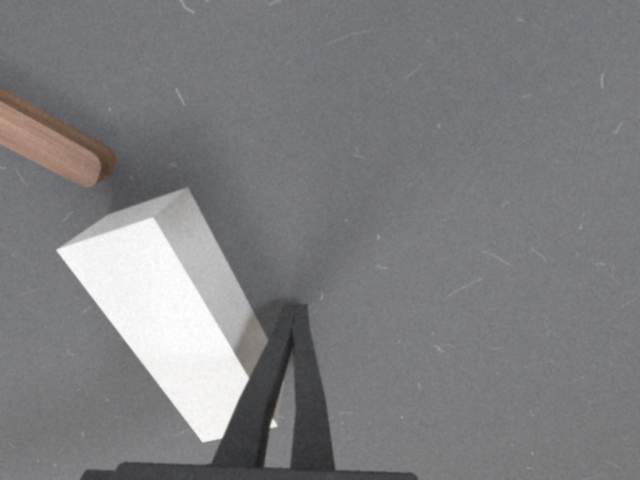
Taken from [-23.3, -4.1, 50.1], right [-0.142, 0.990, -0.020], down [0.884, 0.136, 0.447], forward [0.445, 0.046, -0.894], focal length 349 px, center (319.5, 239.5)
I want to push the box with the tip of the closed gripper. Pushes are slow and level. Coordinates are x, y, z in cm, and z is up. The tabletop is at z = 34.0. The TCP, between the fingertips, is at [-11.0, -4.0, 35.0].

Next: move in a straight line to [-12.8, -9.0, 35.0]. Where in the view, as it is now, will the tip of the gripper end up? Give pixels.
[202, 275]

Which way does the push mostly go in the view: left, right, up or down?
left

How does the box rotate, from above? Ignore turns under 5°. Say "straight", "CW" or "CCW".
CCW

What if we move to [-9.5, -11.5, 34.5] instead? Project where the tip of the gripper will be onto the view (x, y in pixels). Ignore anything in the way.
[162, 313]

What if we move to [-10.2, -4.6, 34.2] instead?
[283, 315]

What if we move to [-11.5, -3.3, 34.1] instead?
[309, 300]

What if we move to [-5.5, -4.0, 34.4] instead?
[286, 378]

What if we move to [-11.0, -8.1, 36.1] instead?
[214, 319]

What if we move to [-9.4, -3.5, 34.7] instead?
[301, 334]
